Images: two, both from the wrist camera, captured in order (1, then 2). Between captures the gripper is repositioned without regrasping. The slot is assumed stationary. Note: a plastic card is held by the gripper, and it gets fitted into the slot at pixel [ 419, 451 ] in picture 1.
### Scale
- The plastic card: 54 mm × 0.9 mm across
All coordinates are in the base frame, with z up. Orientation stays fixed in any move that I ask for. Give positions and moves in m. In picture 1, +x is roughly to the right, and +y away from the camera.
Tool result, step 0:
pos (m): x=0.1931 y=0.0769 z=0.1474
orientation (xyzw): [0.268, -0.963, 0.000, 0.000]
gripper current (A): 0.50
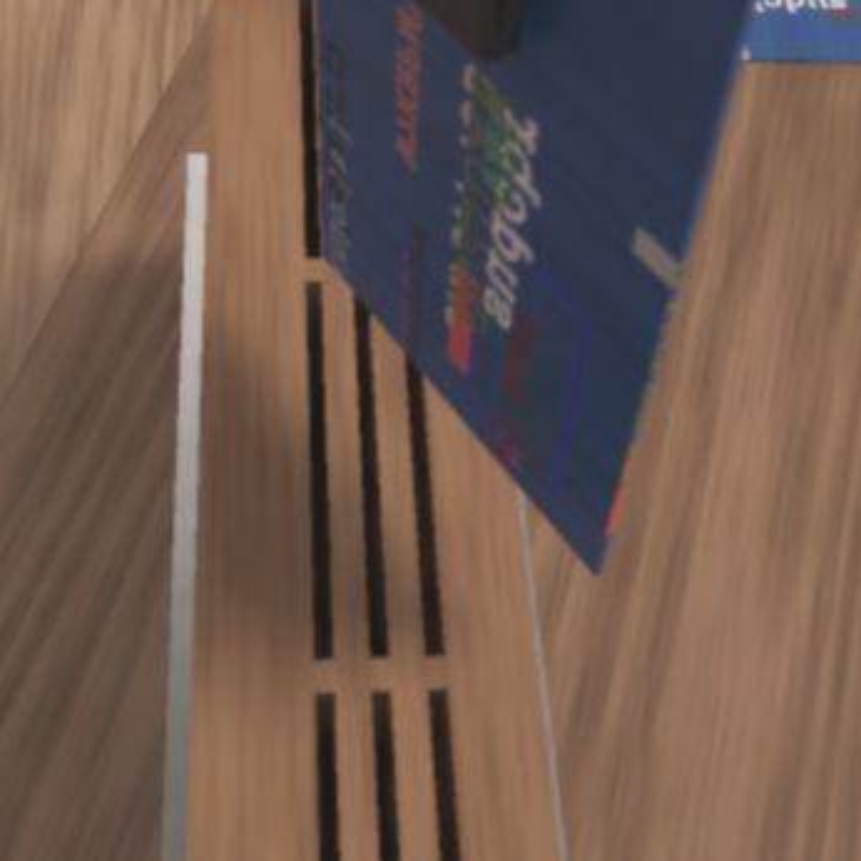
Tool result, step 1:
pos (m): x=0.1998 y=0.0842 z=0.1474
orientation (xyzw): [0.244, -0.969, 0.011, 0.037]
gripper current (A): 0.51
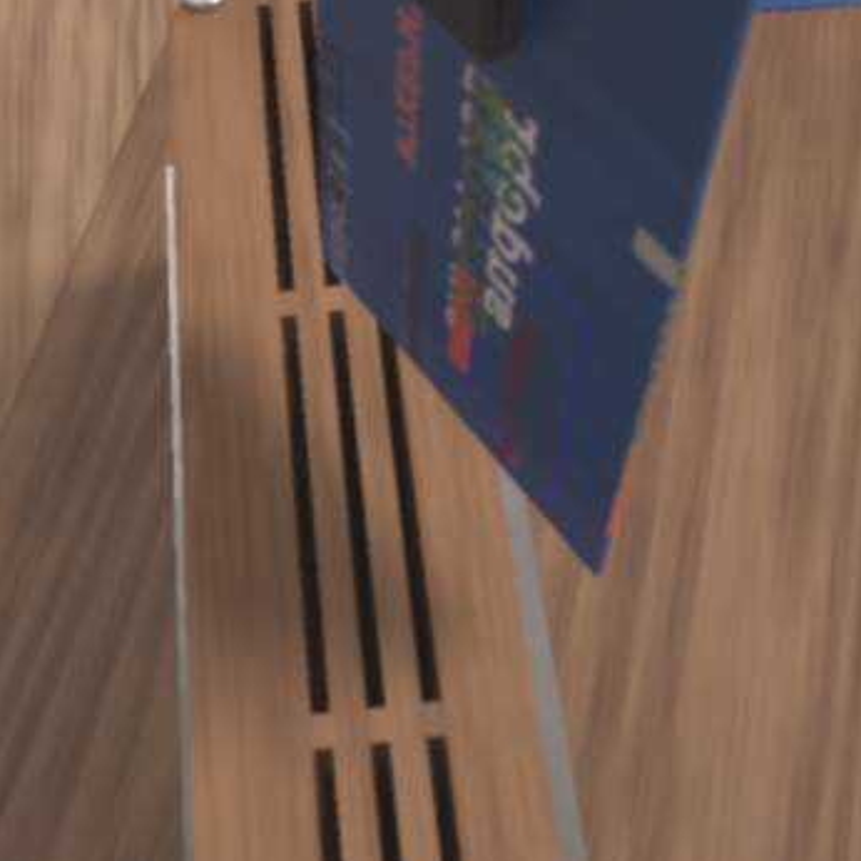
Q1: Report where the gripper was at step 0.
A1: x=0.1931 y=0.0769 z=0.1474
